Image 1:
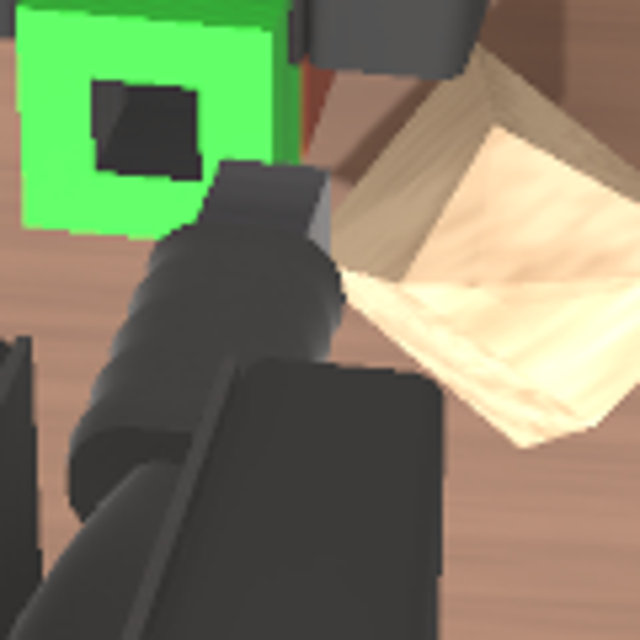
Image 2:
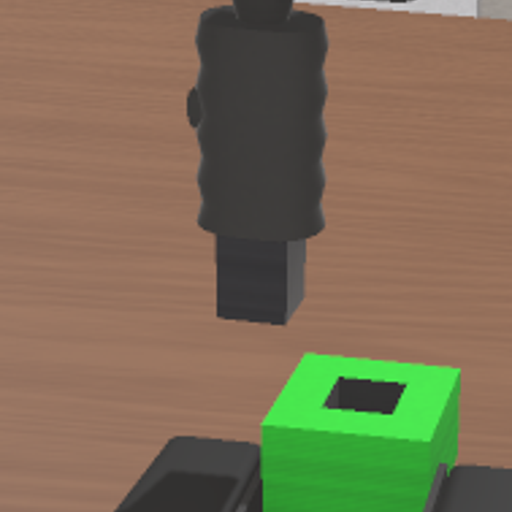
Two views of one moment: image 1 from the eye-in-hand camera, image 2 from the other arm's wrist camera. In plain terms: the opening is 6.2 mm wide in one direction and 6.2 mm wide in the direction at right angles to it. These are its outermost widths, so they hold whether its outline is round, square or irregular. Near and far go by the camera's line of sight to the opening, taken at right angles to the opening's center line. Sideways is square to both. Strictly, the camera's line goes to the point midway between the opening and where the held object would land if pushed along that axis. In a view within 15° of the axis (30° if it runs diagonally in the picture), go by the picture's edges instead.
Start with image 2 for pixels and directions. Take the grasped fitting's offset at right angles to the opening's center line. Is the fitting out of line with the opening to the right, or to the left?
left

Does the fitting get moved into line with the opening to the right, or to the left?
right
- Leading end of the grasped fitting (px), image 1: [277, 206]
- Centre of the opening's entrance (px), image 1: [146, 130]
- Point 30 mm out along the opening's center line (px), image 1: [6, 447]
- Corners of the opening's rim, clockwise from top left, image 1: [90, 78], [200, 88], [201, 182], [93, 172]
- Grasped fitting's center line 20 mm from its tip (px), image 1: [192, 426]
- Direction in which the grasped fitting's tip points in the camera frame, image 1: [0.08, -0.48, 0.87]
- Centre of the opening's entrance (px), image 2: [365, 395]
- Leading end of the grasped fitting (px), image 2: [261, 309]
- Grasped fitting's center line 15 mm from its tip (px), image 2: [262, 142]
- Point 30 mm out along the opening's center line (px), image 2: [368, 63]
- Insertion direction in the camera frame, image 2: [-0.08, 0.92, 0.39]
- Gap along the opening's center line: 8 mm
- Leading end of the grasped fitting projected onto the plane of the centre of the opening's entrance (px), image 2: [262, 388]
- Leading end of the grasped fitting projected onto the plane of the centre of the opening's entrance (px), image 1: [303, 134]

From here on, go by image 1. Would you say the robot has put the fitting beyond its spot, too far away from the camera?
No
